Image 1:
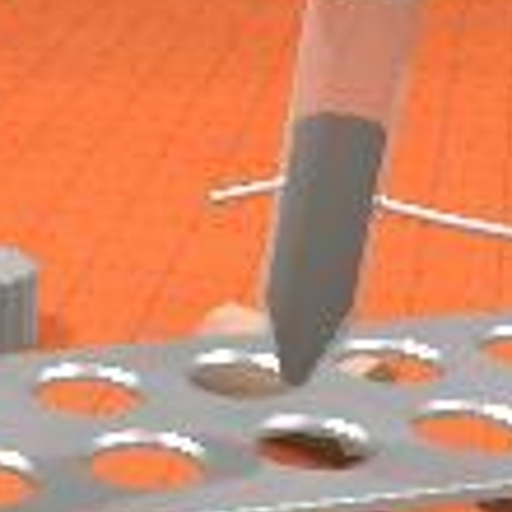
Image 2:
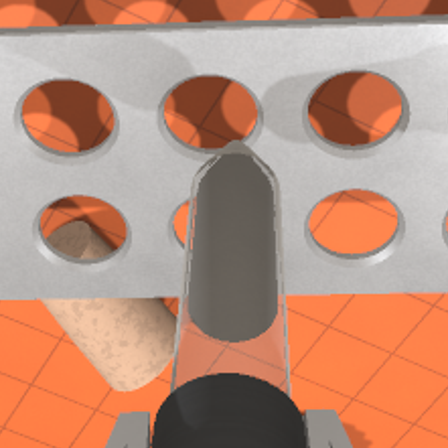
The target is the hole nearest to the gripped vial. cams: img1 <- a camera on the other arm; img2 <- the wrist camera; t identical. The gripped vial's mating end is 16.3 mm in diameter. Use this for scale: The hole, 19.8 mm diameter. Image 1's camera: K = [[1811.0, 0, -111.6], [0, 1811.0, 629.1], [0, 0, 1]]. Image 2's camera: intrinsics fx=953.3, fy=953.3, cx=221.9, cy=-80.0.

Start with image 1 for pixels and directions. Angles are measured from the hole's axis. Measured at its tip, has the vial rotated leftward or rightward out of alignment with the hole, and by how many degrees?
Leftward, 3°

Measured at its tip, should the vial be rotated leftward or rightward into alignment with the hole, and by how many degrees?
Rightward, 3°

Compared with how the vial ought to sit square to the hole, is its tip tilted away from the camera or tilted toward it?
Away from the camera

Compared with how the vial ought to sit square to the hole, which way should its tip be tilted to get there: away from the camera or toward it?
Toward it

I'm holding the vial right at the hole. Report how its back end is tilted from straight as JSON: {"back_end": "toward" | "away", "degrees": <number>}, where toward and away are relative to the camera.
{"back_end": "toward", "degrees": 6}

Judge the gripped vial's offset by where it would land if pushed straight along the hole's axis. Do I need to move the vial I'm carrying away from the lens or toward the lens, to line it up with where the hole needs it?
I need to move it away from the lens.

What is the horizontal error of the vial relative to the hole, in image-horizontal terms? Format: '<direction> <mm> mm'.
left 4.4 mm

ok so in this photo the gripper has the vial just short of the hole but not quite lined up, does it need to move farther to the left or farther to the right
farther to the right

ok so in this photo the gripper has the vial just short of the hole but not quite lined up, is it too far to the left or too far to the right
too far to the left
